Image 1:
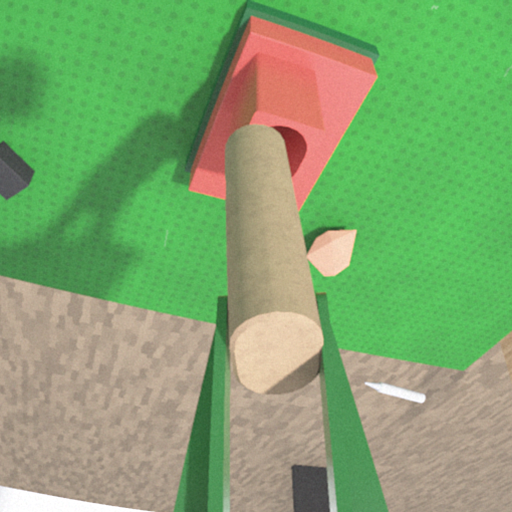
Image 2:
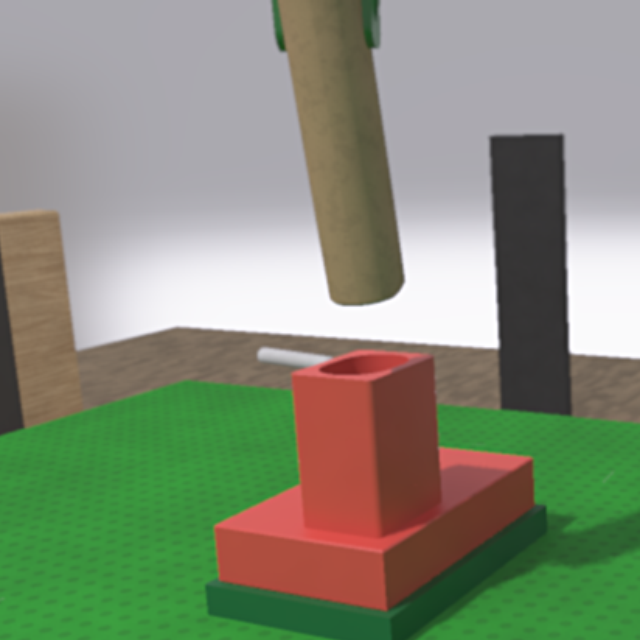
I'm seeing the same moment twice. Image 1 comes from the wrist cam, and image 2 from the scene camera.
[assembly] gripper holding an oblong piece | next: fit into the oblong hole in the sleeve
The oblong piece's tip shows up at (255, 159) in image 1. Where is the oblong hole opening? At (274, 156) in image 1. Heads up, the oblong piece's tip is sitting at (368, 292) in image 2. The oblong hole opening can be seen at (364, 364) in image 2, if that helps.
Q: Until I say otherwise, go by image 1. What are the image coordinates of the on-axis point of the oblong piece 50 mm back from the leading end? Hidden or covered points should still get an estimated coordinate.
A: (264, 240)
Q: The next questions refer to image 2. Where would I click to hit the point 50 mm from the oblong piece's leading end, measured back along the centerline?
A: (343, 135)
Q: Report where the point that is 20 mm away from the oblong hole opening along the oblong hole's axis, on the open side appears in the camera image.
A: (360, 306)
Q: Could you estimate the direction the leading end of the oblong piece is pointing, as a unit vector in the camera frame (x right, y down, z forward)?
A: [0.10, 0.93, 0.35]
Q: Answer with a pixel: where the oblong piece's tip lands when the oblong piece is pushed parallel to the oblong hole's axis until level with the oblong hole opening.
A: (374, 377)
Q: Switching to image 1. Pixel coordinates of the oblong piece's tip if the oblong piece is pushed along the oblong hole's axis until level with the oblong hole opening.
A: (255, 119)
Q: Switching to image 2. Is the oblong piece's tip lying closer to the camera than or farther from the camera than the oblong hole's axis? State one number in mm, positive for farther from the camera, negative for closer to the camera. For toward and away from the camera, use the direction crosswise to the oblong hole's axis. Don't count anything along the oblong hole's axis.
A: -22
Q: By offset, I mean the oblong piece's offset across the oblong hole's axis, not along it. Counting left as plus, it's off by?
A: -3 mm
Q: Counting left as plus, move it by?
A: 3 mm
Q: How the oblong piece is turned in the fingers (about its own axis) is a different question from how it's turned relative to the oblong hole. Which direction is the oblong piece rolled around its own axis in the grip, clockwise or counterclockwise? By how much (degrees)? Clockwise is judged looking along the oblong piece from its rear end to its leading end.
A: Counterclockwise, 1.0°
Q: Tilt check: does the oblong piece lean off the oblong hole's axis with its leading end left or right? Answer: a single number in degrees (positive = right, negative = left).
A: 5.0
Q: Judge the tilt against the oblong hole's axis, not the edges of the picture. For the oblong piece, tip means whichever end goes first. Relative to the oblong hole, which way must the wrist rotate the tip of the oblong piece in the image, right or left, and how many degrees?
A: Left, 5.0 degrees
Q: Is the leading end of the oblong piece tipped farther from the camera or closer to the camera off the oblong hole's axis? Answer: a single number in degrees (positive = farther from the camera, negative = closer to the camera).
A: 7.4
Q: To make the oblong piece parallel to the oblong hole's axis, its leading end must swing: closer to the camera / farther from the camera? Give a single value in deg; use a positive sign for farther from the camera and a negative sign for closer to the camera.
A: -7.4
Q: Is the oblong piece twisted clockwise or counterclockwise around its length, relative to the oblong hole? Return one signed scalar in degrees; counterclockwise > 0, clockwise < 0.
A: 22.9
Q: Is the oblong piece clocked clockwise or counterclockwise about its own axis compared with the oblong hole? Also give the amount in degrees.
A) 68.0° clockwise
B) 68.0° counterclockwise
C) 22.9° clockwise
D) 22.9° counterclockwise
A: D
